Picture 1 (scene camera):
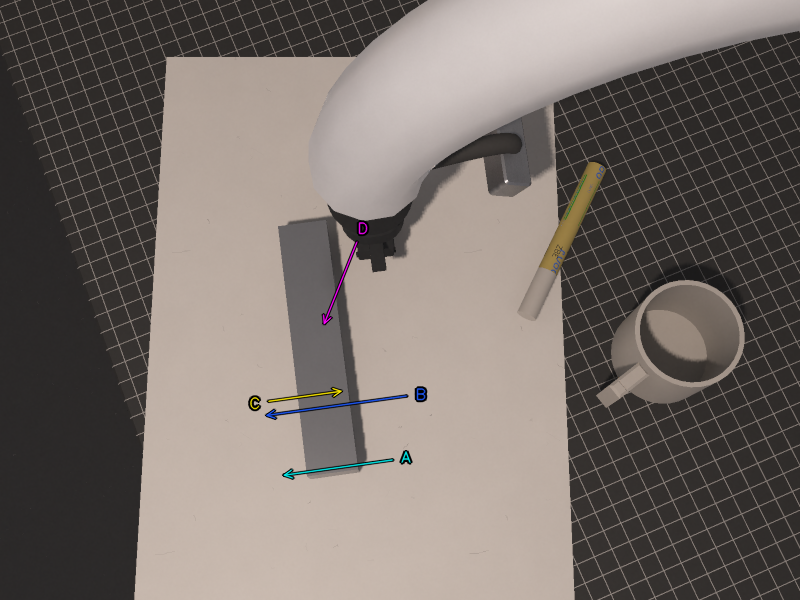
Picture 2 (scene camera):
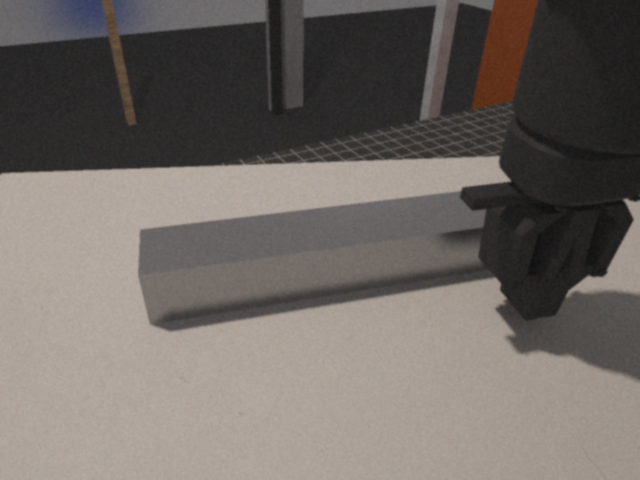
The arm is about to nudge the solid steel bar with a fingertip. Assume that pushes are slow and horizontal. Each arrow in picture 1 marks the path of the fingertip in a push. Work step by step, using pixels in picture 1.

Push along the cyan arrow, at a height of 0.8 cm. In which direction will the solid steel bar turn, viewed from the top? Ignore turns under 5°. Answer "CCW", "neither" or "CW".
Center of mass: [318, 348]
Path: [392, 459] to [284, 475]
Looking along the push, its line passes 9.3 cm left of the center of mass.
Pushing on the left turns it clockwise.
Answer: CW
